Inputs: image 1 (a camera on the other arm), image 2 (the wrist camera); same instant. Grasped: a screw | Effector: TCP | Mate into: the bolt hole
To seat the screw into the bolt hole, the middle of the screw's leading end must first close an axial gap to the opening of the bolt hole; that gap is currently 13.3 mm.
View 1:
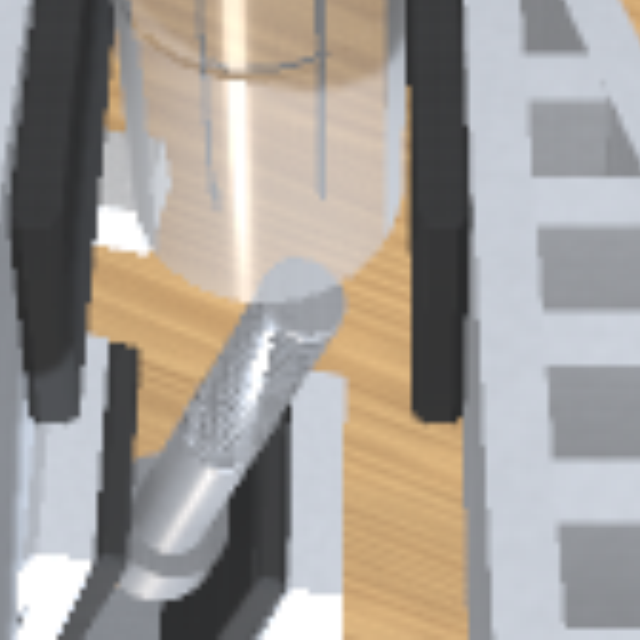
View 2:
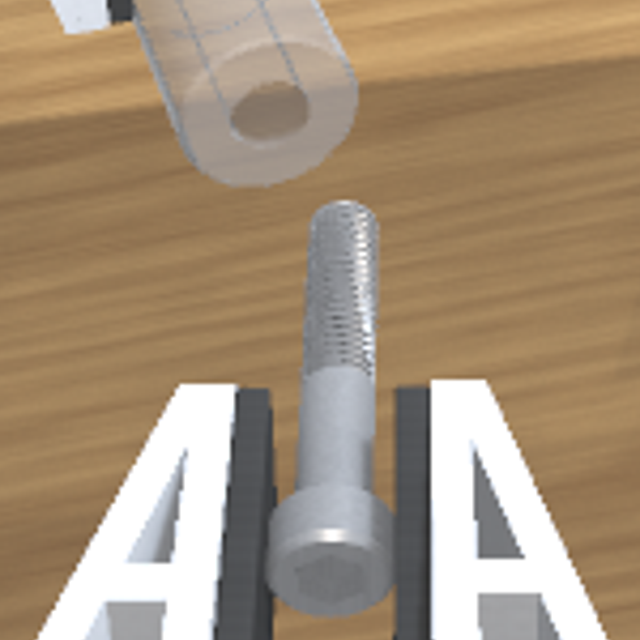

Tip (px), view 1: (305, 296)
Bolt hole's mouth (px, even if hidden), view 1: (267, 180)
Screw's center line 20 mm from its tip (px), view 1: (205, 457)
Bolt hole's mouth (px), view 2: (270, 115)
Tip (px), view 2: (343, 225)
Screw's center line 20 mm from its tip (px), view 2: (336, 432)
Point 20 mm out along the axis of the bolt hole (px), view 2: (347, 285)
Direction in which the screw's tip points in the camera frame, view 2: [-0.04, -0.55, 0.83]
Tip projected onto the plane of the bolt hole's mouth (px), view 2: (293, 117)
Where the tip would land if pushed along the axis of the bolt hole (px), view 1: (301, 169)
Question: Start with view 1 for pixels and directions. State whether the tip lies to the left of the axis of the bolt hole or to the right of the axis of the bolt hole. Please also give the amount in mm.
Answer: 1.8 mm right
